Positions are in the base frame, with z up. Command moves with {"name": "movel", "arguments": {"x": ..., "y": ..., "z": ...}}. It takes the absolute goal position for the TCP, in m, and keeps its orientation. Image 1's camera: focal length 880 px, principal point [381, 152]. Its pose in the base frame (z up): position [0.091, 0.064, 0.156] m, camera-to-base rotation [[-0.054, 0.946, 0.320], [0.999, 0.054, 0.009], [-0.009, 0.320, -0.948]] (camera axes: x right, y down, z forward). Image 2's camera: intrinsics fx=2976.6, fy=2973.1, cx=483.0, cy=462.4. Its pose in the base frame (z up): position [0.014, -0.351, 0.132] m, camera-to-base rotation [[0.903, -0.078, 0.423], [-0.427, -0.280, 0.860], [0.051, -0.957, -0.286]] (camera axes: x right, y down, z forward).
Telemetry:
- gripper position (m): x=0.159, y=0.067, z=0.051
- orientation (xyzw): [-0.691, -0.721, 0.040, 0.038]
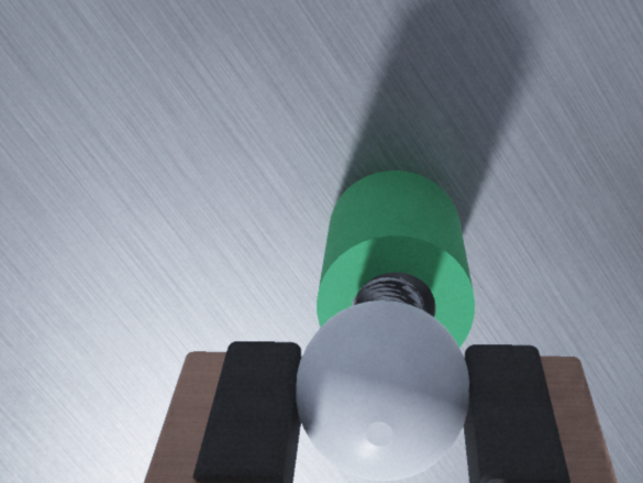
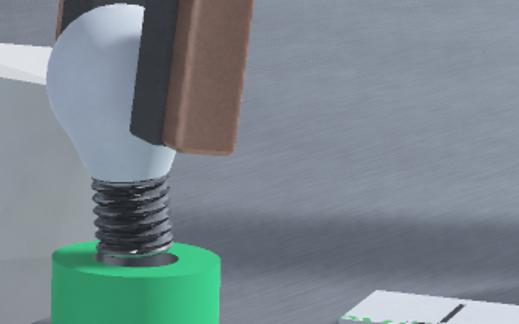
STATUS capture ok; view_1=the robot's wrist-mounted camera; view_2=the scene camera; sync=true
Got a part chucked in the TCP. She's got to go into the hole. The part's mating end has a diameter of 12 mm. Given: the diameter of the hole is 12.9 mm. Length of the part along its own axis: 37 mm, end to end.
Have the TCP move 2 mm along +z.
{"name": "movel", "arguments": {"x": 0.159, "y": 0.067, "z": 0.053}}
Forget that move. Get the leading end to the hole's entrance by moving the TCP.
{"name": "movel", "arguments": {"x": 0.160, "y": 0.068, "z": 0.049}}
